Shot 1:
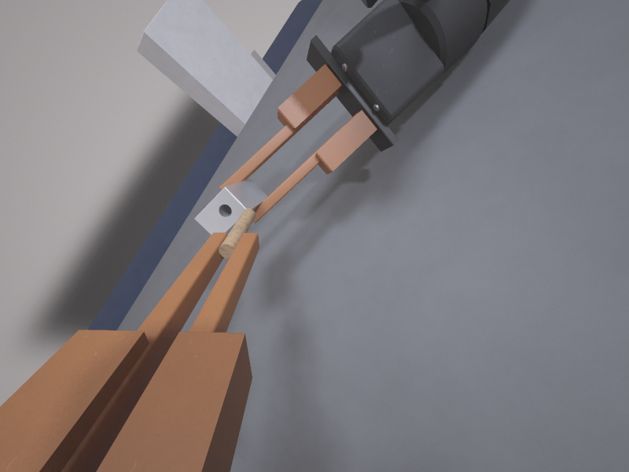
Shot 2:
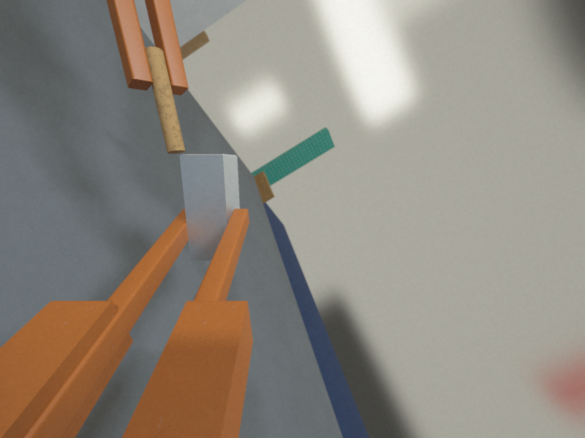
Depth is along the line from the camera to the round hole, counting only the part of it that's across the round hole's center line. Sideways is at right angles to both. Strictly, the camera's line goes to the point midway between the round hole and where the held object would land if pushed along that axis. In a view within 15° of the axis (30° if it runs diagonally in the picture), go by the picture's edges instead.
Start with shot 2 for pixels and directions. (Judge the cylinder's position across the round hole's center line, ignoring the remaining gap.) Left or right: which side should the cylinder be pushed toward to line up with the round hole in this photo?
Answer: right

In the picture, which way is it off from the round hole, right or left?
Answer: left

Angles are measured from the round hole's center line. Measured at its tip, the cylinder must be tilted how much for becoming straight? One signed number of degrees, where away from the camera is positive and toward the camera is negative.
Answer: +8°

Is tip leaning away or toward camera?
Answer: toward

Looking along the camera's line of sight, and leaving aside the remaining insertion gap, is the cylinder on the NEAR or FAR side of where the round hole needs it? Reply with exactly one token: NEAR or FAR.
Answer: NEAR

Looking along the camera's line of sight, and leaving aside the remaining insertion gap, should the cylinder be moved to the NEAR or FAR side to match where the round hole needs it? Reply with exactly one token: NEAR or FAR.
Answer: FAR

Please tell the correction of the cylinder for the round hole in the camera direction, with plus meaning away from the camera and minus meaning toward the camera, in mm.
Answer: +5.1 mm

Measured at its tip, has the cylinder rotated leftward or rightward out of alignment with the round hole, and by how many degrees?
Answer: Rightward, 7°

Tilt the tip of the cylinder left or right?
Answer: Left
